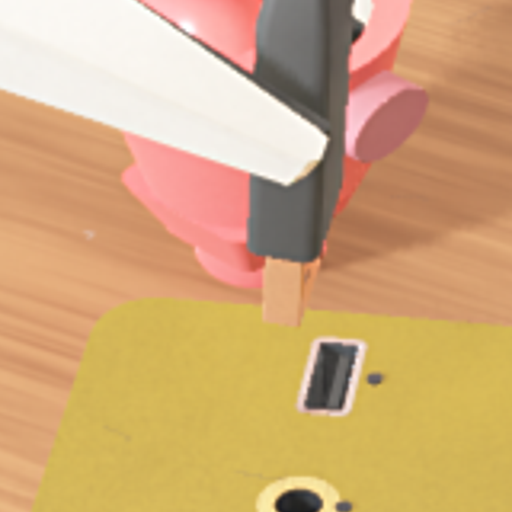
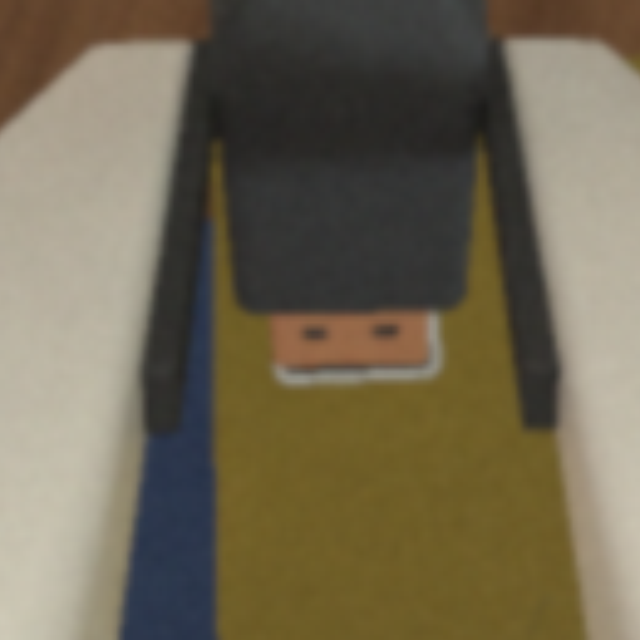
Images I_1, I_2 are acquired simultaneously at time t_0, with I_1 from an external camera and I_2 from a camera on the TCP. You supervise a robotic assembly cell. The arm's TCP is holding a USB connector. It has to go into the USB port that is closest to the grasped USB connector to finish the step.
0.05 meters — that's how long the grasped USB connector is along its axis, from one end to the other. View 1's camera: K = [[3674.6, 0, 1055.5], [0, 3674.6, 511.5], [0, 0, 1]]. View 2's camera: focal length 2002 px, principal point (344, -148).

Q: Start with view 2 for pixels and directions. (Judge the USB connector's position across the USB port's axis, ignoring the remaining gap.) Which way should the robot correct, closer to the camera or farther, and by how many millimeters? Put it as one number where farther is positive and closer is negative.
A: +4.4 mm
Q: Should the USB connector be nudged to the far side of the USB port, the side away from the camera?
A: Yes
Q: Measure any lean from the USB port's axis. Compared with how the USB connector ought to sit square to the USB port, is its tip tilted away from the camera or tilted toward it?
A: Toward it
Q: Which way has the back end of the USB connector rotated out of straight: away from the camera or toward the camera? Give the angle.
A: Away from the camera, 6°
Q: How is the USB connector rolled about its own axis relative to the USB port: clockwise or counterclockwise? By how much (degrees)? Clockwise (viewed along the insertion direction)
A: clockwise, 1°
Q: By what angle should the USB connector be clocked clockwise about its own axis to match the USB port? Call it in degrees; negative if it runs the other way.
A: -1
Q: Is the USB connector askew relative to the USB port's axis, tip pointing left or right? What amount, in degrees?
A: 0°
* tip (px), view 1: (291, 293)
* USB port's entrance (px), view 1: (331, 376)
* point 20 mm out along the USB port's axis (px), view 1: (323, 249)
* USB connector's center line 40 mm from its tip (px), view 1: (305, 26)
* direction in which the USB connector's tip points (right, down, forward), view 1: [-0.18, 0.71, 0.68]
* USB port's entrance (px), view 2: (356, 343)
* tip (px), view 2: (349, 339)
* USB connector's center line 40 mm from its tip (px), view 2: (348, 48)
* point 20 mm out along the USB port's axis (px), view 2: (356, 246)
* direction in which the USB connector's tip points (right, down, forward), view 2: [0.00, 0.65, 0.76]
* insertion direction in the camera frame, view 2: [0.01, 0.57, 0.82]
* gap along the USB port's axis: 1.21 cm
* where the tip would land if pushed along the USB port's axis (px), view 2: (350, 393)
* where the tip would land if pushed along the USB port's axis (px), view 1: (296, 369)
